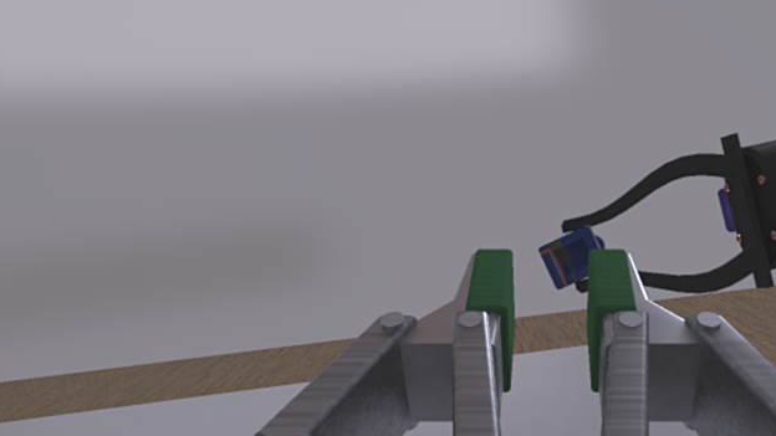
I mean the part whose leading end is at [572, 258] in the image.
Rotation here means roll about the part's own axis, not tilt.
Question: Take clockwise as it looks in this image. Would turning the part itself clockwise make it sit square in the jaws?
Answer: yes
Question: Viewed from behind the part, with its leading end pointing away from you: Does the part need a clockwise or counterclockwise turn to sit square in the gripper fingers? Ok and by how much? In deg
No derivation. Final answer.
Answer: counterclockwise, 11.8 degrees
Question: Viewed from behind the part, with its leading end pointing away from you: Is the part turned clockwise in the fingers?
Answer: yes
